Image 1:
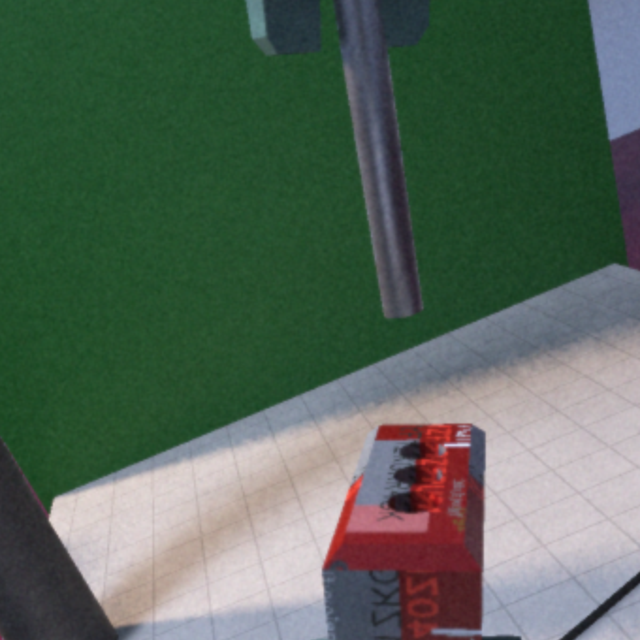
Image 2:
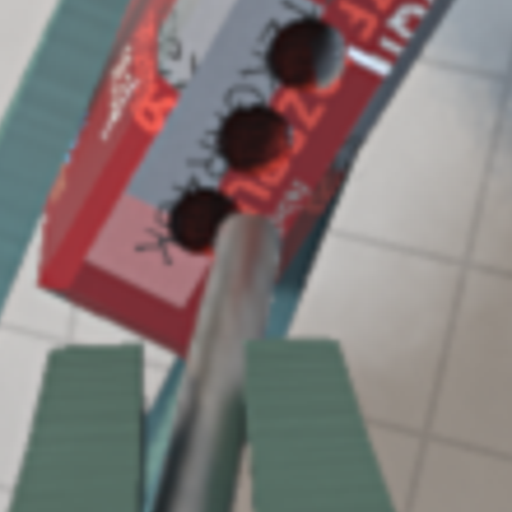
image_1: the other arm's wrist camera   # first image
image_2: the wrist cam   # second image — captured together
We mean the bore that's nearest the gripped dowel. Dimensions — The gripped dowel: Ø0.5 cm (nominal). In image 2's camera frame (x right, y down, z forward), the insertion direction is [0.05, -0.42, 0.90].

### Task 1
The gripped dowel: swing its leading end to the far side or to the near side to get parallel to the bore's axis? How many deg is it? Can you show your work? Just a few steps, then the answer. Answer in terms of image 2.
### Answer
If it were straight, the gripped dowel would be seen about 24° from end-on
It's seen about 23° from end-on
Its back end leans 24 - 23 = 1° to the near side, so its leading end points to the far side
Answer: Near side, 1°
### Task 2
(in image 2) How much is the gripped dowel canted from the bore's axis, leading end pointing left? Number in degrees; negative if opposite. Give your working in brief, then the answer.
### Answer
Leading end at (249, 242)
30 mm back along its center line: (212, 416)
If it were straight, that would be at (267, 425)
The difference has a component of 53.3 px left
At about 15.07 px/mm, that's 53.3 / 15.07 = 3.5 mm
Its back end leans asin(3.5 / 30) = 7° that way, so its leading end points right
Answer: -7
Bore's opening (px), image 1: (418, 474)
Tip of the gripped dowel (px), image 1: (403, 311)
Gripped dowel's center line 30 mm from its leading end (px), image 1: (360, 29)
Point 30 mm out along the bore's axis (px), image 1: (411, 247)
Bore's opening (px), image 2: (254, 140)
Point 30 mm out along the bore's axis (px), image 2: (271, 282)
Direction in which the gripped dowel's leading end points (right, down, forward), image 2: [0.17, -0.40, 0.90]
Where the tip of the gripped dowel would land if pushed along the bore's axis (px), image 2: (239, 139)
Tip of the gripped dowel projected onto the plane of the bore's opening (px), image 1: (409, 476)
